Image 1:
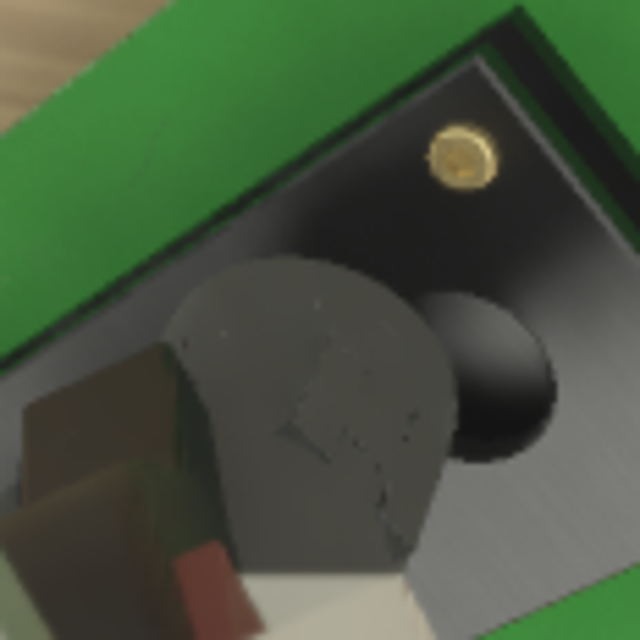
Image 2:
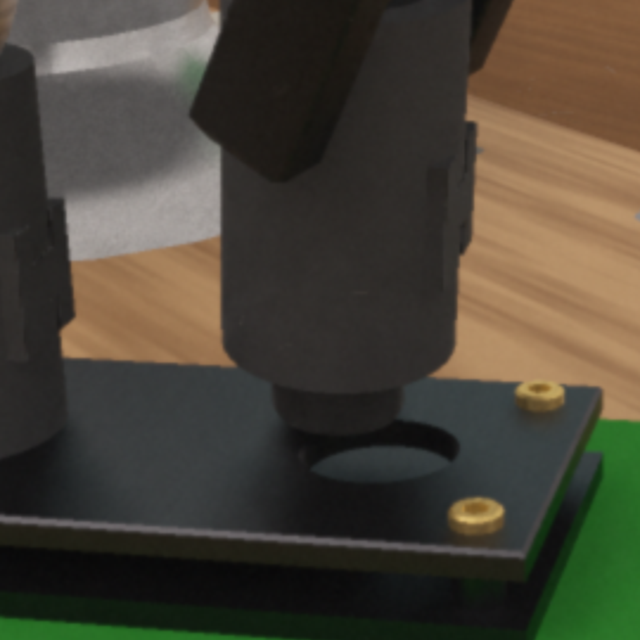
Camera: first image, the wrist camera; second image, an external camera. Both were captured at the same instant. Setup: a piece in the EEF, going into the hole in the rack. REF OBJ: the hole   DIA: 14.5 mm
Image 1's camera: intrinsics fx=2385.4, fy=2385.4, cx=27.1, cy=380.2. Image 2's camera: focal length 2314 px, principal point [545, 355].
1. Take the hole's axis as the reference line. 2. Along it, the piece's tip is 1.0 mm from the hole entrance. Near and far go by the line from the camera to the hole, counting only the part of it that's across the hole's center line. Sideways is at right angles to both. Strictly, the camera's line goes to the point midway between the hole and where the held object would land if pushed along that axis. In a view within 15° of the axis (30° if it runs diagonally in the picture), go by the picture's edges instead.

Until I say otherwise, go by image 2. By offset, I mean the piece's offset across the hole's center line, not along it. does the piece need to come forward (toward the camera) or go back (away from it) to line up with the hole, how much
forward, 9.6 mm
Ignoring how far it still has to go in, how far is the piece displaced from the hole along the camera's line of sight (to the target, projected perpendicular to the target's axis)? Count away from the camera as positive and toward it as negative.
+9.6 mm
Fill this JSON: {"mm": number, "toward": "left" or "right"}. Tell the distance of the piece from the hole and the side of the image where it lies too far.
{"mm": 3.9, "toward": "left"}
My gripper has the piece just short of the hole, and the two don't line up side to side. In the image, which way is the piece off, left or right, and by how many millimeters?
Left, 3.9 mm
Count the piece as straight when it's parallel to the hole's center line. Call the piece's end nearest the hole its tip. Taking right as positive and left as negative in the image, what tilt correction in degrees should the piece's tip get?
3.7°
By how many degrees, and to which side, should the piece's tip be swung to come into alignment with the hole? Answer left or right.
3.7 degrees, right
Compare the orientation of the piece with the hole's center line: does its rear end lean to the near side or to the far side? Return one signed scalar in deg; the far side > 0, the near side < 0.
-6.7
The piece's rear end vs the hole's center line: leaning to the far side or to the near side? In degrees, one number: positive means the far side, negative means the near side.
-6.7
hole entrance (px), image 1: [458, 377]
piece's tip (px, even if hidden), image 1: [328, 338]
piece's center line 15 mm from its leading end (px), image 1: [281, 444]
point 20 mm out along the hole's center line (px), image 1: [368, 519]
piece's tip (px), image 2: [337, 405]
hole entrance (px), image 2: [379, 450]
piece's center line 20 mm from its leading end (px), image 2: [341, 221]
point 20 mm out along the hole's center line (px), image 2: [370, 251]
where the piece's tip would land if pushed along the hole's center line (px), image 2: [338, 414]
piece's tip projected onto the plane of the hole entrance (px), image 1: [333, 332]
